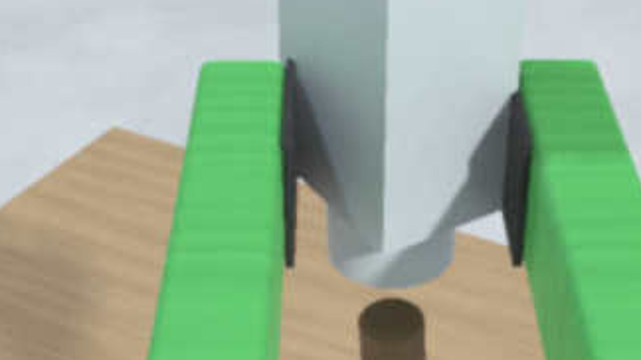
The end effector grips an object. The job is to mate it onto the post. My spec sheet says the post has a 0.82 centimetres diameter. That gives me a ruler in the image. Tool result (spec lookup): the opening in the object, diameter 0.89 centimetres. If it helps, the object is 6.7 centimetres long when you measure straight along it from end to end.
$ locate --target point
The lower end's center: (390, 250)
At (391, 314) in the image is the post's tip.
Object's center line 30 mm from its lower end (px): (395, 31)
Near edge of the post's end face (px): (392, 332)
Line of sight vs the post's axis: 50°
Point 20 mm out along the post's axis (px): (384, 178)
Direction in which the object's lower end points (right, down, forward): [0.00, 0.87, 0.50]
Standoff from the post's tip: 7.0 mm
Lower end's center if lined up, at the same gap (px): (388, 268)
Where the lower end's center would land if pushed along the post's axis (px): (392, 295)
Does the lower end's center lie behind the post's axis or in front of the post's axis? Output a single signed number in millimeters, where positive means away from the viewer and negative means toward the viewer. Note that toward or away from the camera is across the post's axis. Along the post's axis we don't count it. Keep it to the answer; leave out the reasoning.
3.6
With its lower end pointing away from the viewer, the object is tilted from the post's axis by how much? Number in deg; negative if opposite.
0
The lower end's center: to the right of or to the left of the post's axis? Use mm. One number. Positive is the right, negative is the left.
0.3
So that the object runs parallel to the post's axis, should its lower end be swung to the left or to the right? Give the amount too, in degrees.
Right, 3°
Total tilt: 3°
